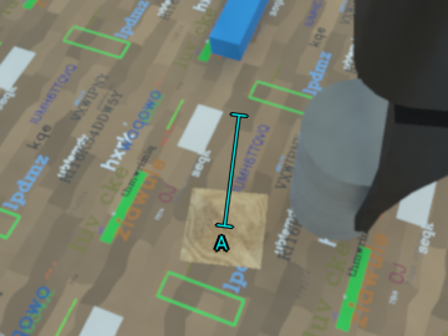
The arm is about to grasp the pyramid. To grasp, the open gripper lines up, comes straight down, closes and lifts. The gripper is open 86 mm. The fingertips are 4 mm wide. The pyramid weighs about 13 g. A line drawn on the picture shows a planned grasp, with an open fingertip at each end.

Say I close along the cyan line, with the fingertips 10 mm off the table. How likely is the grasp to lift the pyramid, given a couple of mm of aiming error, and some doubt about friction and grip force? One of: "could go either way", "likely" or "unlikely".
unlikely
